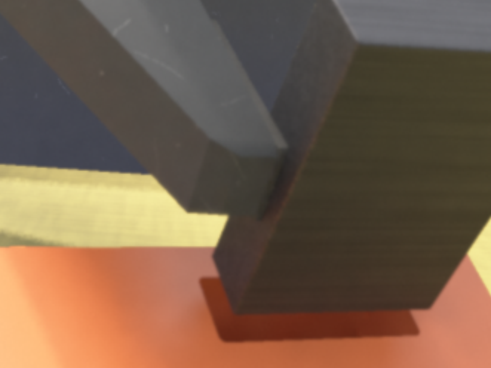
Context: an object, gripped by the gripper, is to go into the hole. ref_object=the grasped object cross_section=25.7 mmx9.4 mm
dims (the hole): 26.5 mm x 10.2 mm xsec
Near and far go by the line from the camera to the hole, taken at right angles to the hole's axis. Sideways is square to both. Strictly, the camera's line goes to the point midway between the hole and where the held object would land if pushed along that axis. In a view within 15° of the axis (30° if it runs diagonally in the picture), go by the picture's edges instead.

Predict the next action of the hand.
It's lined up and straight, so guide it straight in.
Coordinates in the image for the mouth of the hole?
(310, 306)
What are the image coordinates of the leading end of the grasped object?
(322, 282)
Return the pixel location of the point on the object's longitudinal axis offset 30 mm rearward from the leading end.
(436, 71)
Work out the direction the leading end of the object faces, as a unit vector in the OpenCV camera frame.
[-0.22, 0.62, 0.76]
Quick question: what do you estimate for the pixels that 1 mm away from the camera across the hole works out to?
5.6
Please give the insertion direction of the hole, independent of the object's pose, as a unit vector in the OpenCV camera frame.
[-0.22, 0.62, 0.76]
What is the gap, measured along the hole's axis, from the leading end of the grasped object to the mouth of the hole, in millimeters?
4 mm
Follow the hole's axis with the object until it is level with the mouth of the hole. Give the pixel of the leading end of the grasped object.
(310, 304)
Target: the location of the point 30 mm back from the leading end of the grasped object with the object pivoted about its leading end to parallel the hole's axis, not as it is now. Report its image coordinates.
(435, 70)
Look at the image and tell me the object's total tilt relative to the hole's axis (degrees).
0 degrees
